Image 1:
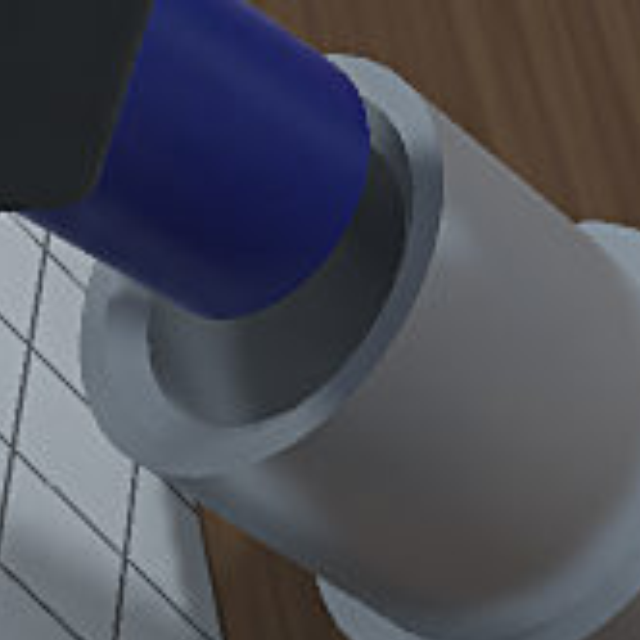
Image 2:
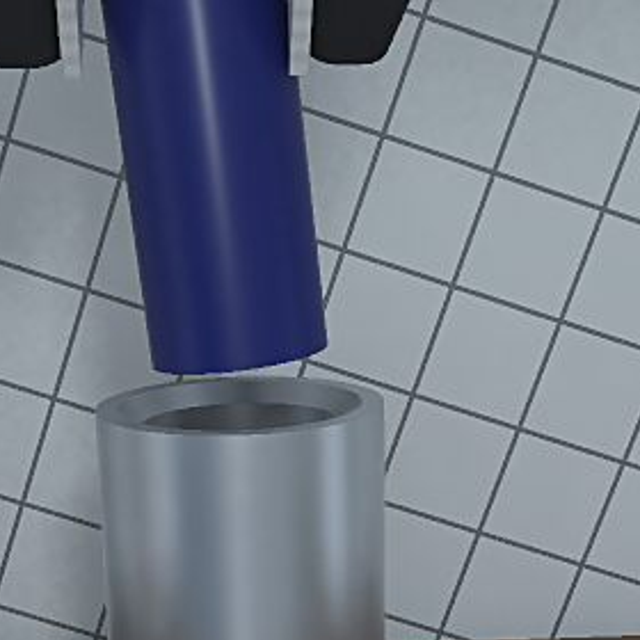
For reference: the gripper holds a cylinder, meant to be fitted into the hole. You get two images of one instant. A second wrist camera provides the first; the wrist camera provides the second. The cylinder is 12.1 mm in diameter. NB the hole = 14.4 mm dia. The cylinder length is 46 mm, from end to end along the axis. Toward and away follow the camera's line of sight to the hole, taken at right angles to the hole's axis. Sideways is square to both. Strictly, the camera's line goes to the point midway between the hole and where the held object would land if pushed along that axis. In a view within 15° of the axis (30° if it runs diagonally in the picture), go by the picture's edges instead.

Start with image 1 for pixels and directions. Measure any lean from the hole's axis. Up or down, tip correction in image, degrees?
Down 3°
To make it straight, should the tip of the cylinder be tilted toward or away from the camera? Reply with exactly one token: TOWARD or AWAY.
TOWARD
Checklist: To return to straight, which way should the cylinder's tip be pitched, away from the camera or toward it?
The tip should be pitched 5° toward the camera.
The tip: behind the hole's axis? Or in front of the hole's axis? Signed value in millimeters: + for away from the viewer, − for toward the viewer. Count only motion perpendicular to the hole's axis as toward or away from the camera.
-1
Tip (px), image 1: (253, 186)
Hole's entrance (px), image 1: (252, 265)
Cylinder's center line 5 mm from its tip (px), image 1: (184, 141)
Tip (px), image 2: (239, 355)
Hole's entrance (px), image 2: (239, 403)
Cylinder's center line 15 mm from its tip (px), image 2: (211, 128)
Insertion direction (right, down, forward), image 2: [0.04, 0.95, 0.32]
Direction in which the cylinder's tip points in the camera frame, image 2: [0.13, 0.94, 0.31]
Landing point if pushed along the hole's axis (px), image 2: (241, 412)
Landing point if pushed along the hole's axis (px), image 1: (307, 226)
